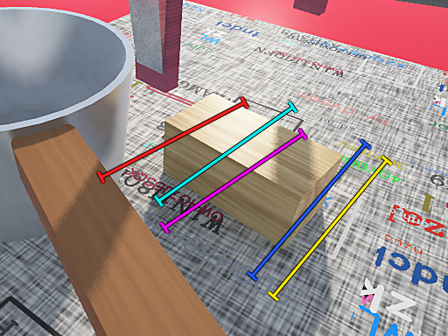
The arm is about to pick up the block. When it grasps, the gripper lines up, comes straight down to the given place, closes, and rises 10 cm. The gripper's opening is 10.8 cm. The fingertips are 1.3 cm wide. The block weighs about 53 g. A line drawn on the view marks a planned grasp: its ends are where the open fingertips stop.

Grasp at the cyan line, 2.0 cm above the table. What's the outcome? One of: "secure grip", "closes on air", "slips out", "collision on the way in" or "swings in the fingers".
secure grip
